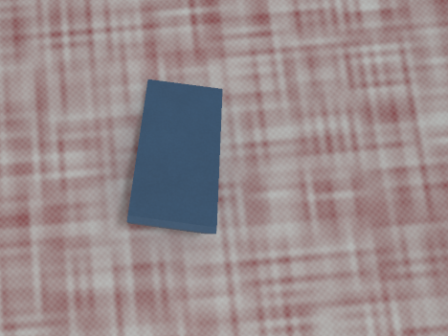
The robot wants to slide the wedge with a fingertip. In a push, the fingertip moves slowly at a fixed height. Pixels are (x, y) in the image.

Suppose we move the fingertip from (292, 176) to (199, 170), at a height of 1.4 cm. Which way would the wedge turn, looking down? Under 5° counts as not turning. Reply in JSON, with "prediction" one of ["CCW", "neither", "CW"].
{"prediction": "neither"}

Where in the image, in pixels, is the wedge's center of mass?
(175, 172)

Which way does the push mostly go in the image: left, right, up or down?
left
